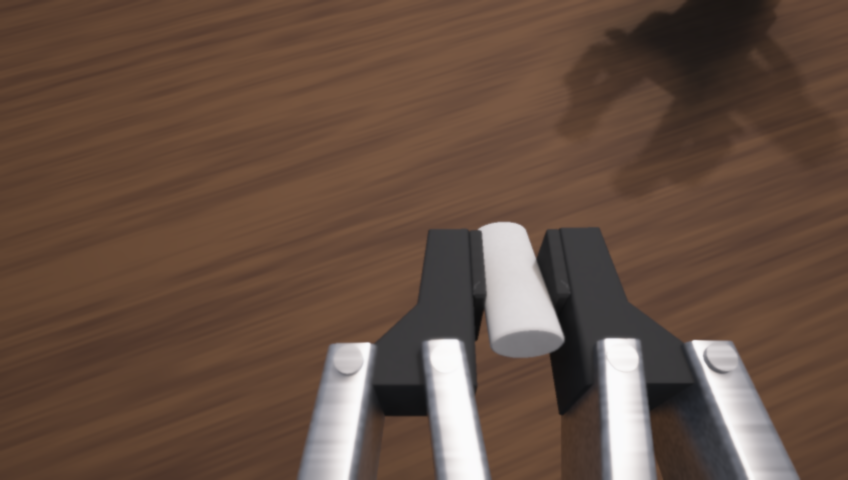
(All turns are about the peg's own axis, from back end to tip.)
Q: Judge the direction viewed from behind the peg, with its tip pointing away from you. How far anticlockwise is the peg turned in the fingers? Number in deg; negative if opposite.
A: 5

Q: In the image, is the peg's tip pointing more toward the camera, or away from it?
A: Away

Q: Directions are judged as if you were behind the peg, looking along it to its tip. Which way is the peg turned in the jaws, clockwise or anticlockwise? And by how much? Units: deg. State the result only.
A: Anticlockwise, 5°

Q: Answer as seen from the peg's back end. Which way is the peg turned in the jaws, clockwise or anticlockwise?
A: Anticlockwise
